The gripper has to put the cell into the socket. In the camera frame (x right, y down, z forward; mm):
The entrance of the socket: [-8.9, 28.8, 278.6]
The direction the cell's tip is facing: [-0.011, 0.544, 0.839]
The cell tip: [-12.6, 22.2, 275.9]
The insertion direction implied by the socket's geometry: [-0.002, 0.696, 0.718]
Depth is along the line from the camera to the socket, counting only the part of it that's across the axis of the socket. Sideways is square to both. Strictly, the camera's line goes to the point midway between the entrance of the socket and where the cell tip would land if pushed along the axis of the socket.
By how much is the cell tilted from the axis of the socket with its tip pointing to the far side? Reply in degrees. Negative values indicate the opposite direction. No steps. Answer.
11
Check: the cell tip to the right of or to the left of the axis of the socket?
Left
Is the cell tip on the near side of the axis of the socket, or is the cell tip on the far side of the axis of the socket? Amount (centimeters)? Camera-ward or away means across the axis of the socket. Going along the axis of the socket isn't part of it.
Far side, 0.31 cm
